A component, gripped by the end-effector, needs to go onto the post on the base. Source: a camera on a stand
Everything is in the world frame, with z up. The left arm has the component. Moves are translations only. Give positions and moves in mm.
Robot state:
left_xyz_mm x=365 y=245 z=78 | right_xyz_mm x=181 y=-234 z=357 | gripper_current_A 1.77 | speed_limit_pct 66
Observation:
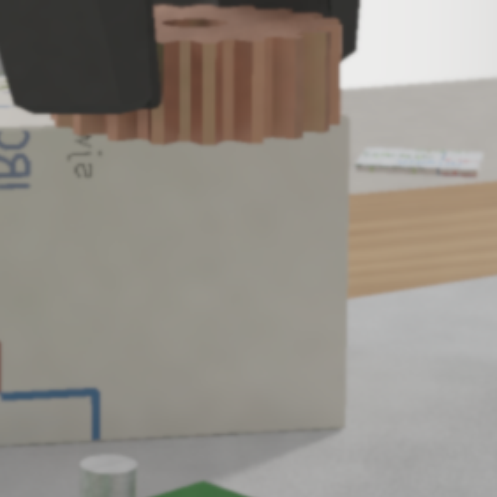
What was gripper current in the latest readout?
1.77 A
